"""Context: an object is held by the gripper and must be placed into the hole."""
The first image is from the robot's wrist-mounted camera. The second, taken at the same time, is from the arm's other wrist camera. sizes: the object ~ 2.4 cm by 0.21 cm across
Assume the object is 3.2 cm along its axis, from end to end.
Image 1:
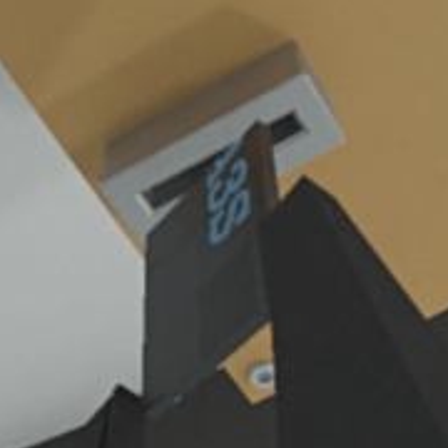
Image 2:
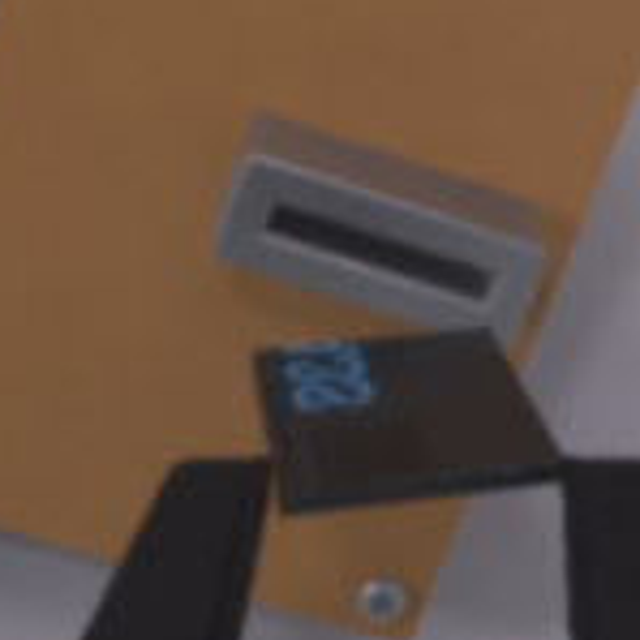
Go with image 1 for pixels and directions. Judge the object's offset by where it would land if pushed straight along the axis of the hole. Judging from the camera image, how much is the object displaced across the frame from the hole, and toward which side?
2 mm toward the left

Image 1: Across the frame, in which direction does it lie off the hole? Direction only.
left

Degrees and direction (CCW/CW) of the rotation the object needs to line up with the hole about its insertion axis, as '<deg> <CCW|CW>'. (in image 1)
21.5 CW

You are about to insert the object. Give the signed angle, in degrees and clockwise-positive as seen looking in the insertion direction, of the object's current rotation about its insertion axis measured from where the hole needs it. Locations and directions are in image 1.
-21.5°

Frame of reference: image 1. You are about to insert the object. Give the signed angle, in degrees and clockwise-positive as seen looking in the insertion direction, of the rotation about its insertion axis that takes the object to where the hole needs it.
+21.5°

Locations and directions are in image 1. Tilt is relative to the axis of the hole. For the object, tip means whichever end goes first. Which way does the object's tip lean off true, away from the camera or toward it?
Toward

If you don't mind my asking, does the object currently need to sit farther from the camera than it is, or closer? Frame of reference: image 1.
farther
